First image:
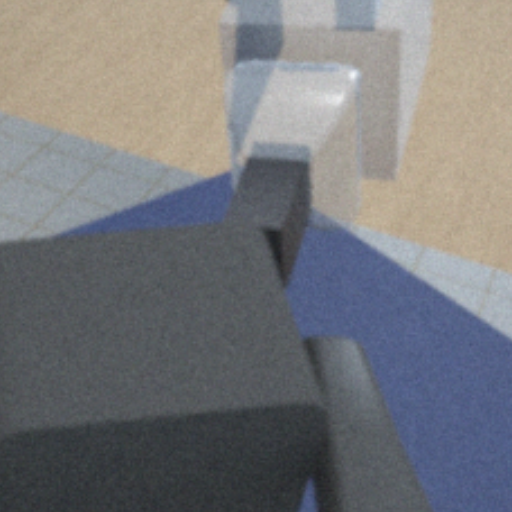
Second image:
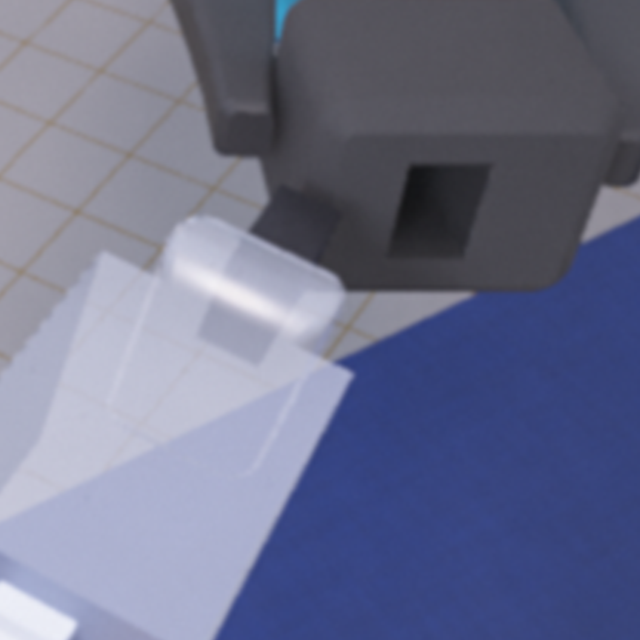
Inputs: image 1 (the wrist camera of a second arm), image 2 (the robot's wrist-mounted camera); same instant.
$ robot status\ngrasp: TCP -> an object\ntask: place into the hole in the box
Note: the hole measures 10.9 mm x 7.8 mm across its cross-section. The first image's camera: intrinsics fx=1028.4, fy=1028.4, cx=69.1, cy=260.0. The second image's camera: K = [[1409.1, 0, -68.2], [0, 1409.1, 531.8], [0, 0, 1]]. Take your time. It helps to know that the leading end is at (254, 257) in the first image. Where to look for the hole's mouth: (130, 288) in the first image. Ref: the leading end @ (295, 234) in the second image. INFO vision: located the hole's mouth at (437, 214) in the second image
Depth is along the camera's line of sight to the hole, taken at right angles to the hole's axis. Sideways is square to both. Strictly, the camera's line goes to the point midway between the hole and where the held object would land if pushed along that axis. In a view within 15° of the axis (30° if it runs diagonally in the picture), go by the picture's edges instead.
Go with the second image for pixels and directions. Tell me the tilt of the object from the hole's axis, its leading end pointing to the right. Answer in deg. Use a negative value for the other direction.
24.9
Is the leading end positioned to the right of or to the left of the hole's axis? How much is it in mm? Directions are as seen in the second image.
Left, 13.0 mm
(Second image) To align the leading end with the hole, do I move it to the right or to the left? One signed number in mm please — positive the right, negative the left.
13.0
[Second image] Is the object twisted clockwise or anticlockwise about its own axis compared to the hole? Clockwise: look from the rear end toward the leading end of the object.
Clockwise
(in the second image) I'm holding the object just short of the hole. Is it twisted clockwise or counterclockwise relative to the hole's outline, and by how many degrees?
Clockwise, 11.5 degrees.
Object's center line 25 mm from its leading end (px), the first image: (303, 122)
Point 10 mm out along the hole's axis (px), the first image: (115, 222)
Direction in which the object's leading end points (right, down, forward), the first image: [-0.36, 0.68, -0.64]
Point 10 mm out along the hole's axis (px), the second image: (461, 274)
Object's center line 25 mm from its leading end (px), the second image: (199, 383)
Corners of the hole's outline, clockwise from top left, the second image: (410, 165), (492, 165), (463, 260), (385, 260)
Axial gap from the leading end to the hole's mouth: 3.1 mm
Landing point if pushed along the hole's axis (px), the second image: (290, 216)
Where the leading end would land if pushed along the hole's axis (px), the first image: (261, 278)
